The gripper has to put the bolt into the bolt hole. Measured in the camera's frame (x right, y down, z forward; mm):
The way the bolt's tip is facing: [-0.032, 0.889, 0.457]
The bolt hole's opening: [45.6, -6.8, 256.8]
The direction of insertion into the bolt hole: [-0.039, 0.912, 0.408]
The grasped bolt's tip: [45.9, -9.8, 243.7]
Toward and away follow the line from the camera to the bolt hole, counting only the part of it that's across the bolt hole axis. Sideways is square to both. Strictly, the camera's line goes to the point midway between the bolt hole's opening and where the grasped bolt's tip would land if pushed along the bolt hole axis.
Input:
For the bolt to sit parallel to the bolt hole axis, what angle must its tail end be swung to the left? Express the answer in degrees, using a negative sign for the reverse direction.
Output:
0
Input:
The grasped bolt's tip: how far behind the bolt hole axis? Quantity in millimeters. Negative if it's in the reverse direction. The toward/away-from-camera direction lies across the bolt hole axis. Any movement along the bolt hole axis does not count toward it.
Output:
-11
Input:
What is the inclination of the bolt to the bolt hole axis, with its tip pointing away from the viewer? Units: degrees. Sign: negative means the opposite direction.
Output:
3
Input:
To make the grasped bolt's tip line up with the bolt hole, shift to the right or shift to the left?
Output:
left
